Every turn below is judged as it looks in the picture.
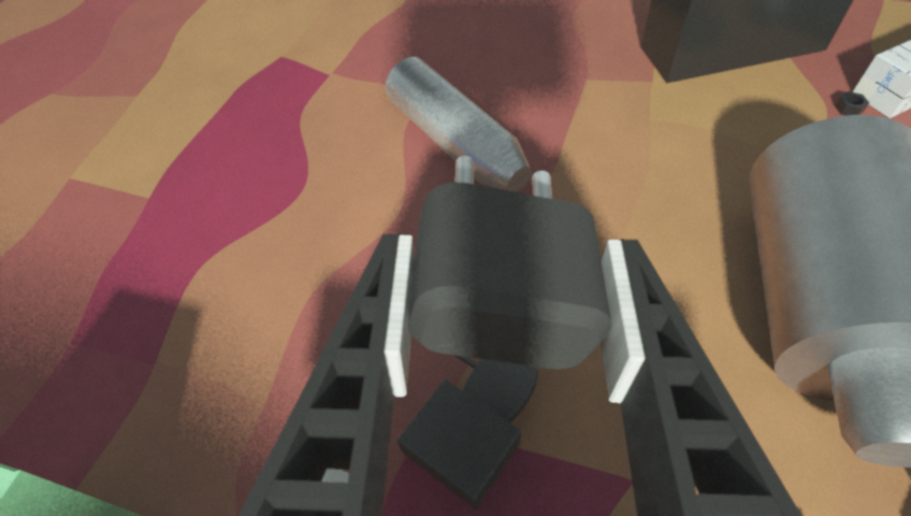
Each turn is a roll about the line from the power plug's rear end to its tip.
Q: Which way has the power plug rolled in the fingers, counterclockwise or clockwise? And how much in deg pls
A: 13° clockwise
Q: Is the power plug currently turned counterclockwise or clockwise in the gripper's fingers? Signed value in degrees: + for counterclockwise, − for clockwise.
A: -13
